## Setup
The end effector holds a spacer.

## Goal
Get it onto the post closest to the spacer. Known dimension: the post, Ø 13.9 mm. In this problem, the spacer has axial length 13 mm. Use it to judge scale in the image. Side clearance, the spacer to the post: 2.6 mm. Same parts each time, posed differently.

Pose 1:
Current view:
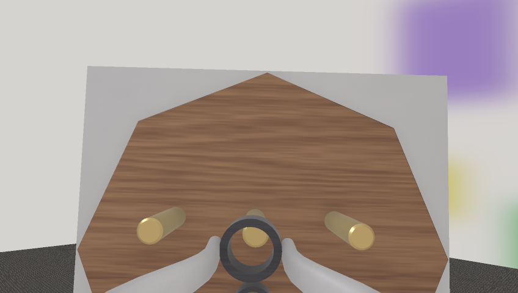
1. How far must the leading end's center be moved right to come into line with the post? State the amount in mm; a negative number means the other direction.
1.9

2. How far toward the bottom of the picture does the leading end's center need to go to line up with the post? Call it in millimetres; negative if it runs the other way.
0.0
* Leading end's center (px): (251, 244)
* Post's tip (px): (255, 234)

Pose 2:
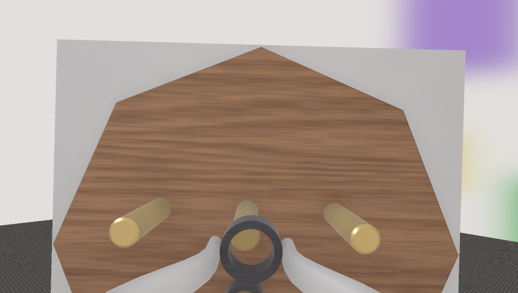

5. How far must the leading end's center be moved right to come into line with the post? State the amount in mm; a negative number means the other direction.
-3.1

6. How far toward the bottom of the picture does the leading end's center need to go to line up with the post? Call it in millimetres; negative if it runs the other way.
-2.5
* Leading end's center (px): (251, 243)
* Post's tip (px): (244, 236)

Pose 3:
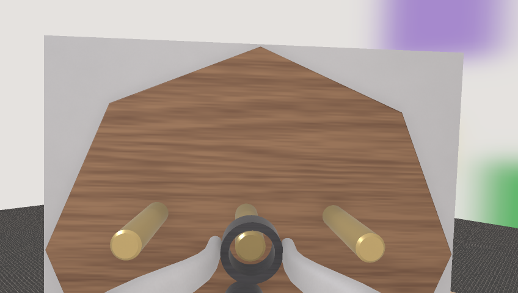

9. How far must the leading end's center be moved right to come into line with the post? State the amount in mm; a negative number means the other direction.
-0.3

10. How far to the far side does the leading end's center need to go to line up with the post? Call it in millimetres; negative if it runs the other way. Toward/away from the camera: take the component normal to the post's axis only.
2.1
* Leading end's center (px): (250, 243)
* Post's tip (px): (250, 247)

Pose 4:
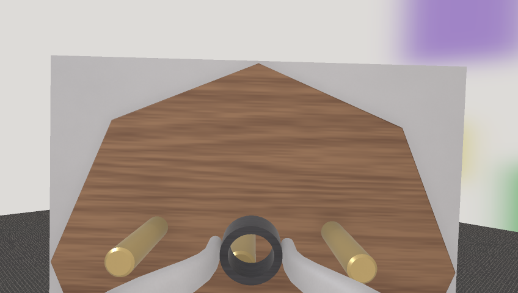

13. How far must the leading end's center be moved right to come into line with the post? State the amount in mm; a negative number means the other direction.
-4.1

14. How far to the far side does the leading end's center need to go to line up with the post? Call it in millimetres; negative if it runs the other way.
11.9
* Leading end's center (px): (251, 242)
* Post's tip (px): (240, 266)

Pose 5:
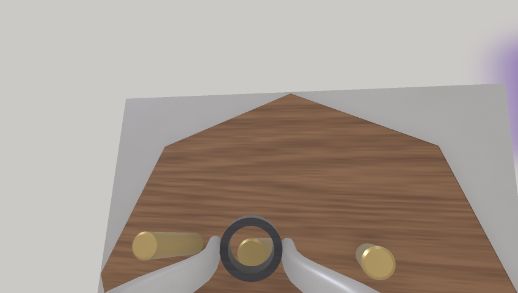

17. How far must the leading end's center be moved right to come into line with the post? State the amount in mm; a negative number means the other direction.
-1.5

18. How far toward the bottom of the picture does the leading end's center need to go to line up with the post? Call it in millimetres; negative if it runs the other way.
4.3
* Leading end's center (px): (251, 244)
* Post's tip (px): (251, 253)

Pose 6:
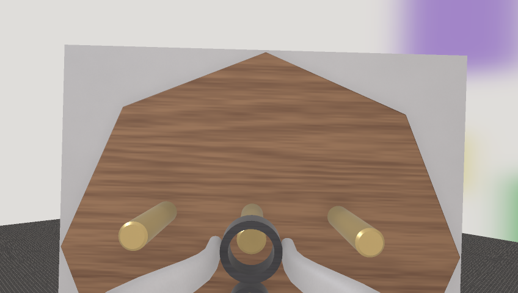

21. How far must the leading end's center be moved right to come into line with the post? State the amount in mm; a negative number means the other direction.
0.0

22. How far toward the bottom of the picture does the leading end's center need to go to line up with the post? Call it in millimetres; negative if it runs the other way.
0.0
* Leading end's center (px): (251, 243)
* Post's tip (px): (251, 240)

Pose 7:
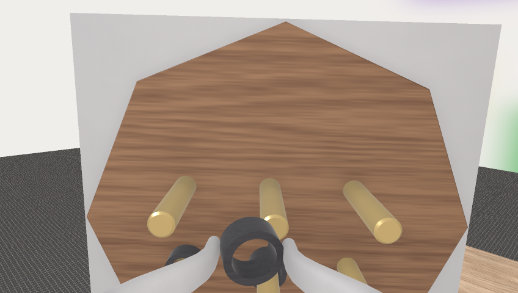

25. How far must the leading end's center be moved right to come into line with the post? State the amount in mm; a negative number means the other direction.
12.7

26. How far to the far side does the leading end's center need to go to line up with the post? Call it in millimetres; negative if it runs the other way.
0.6
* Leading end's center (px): (248, 242)
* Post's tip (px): (274, 228)

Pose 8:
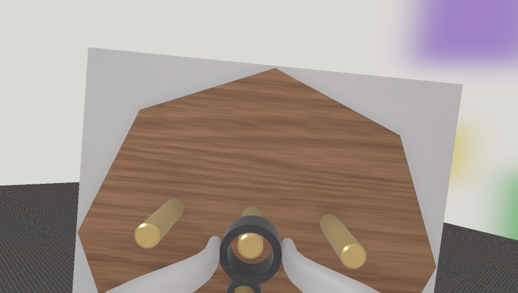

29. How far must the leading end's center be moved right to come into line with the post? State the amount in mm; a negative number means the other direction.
-0.7

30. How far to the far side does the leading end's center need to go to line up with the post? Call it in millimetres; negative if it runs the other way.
12.1
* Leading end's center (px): (252, 243)
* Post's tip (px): (250, 246)
